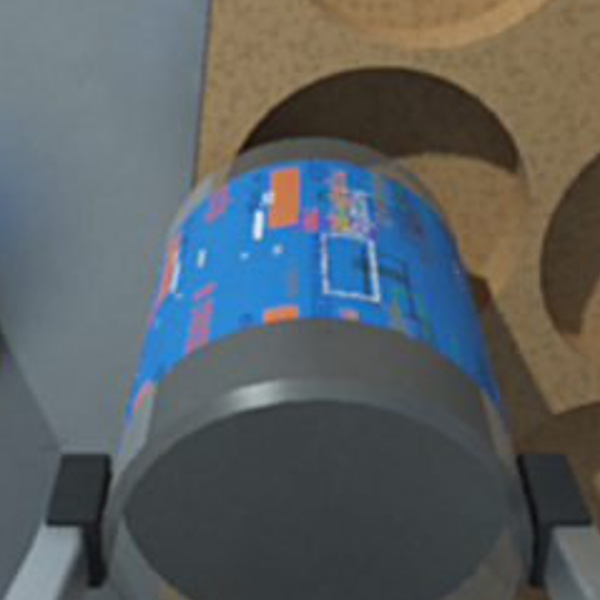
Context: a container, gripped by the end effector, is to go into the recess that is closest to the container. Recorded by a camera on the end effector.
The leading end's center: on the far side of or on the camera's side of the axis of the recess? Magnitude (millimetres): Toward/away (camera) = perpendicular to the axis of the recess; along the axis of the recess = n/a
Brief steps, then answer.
Leading end at [310, 275], recess at [374, 220]
Gap along the axis ≈ 1.5 mm
Pushed straight in, it lands at [310, 272]
Its miss has a component of 41.5 px away from the camera
Scale that way ≈ 4.35 px/mm
Offset = 41.5 / 4.35 = 9.5 mm
Final answer: Far side, 9.5 mm
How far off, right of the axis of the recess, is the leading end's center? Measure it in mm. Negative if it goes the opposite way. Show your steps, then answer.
Leading end at [310, 275], recess at [374, 220]
Gap along the axis ≈ 1.5 mm
Pushed straight in, it lands at [310, 272]
Its miss has a component of 71.6 px left
Scale that way ≈ 4.76 px/mm
Offset = 71.6 / 4.76 = 15.0 mm
Final answer: -15.0
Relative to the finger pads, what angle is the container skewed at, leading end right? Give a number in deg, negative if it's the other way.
2
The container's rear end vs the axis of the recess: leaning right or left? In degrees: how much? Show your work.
Leading end at [310, 275]
50 mm back along its center line: [312, 404]
If it were straight, that would be at [321, 396]
The difference has a component of 10.0 px left
At about 5.69 px/mm, that's 10.0 / 5.69 = 1.8 mm
Its rear end leans asin(1.8 / 50) = 2° that way, so its leading end points right
Final answer: Left, 2 degrees
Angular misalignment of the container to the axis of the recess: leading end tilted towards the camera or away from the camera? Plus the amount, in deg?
Towards, 2 degrees
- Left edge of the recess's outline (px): [223, 245]
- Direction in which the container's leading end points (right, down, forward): [0.03, -0.53, 0.85]
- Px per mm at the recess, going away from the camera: 4.5
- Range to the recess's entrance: 24.7 cm
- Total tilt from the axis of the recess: 3 degrees
